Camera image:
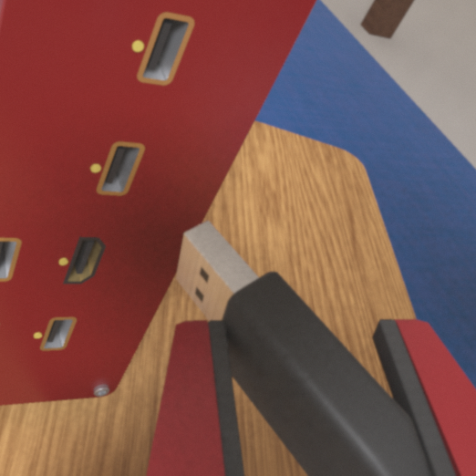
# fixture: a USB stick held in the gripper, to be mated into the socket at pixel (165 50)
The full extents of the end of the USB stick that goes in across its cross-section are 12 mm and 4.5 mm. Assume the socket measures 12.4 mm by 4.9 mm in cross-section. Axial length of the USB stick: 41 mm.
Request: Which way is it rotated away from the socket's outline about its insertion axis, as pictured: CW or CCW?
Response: CCW
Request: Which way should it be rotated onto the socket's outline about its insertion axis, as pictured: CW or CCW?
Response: CW
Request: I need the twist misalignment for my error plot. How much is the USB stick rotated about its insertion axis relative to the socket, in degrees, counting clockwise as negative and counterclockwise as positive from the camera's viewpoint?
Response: 16°
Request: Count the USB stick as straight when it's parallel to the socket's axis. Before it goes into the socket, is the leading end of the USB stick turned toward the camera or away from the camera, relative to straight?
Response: toward
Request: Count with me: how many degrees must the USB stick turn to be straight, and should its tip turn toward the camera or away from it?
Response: 13 degrees, away from the camera.
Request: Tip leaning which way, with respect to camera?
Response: Toward the camera.
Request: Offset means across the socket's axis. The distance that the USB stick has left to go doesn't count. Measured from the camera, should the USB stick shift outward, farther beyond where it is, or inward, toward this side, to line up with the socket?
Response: Inward
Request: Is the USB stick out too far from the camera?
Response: Yes
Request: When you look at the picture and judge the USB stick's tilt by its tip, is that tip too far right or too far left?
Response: The tip is too far left.
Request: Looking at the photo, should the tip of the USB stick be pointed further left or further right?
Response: It should be pointed further right.
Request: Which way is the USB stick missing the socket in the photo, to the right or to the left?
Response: It's missing it to the left.
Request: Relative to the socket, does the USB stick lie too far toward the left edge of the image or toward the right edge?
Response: It lies too far toward the left edge.
